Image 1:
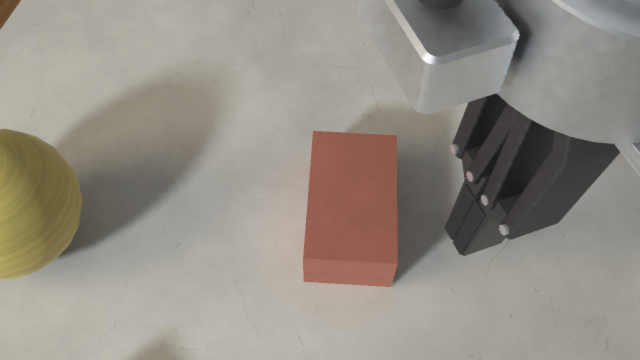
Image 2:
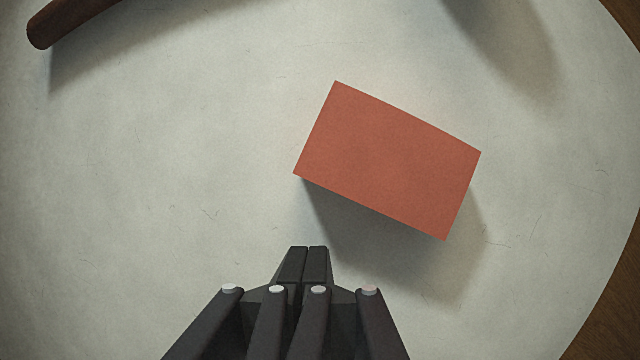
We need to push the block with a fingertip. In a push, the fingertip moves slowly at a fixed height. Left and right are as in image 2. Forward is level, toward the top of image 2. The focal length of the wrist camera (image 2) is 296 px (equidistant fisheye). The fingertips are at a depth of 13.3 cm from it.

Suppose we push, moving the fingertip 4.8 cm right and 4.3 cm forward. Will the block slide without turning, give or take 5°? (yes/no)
no

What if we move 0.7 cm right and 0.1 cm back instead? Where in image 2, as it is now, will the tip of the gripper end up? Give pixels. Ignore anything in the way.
[325, 273]

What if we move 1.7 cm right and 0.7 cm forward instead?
[346, 257]

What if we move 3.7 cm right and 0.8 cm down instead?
[385, 264]

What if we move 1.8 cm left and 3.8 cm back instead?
[274, 337]
